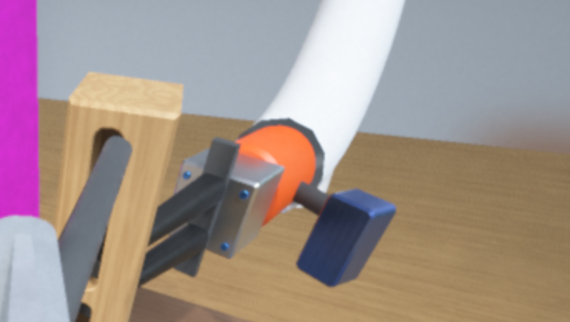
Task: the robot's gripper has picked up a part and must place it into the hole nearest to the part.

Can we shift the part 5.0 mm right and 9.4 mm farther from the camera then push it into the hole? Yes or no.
No. Turn the part 18° counterclockwise, as seen from its back end. Then make that move, and push it straight in.
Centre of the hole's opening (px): [95, 218]
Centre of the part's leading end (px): [78, 227]
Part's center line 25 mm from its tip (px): [62, 263]
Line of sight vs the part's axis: 29°
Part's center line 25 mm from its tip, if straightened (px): [64, 261]
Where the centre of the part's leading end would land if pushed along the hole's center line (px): [91, 193]
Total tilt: 2°
